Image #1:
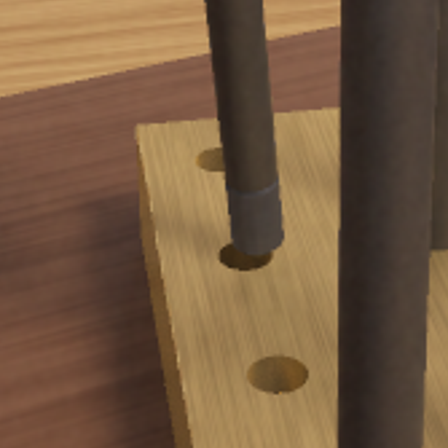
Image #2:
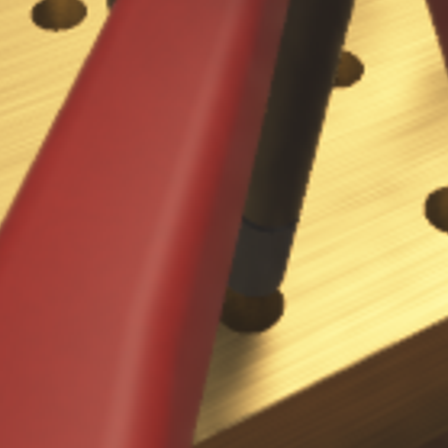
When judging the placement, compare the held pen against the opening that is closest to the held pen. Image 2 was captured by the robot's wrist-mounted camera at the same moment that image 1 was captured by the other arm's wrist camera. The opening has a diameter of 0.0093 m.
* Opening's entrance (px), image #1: [245, 255]
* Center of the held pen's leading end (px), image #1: [258, 242]
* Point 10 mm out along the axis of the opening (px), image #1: [244, 204]
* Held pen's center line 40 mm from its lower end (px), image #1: [237, 42]
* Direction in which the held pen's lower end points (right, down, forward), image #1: [0.07, 0.85, 0.53]
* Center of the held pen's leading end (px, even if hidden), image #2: [250, 274]
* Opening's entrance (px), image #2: [250, 304]
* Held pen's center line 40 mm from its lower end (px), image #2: [304, 49]
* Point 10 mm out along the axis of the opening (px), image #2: [250, 251]
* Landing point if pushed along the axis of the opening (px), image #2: [250, 289]
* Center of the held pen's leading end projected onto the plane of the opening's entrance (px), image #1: [258, 257]

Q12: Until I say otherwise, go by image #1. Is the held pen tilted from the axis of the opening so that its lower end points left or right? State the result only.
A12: Right

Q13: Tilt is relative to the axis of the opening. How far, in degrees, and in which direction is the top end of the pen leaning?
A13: 4° to the left

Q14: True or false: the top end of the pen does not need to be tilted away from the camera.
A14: False
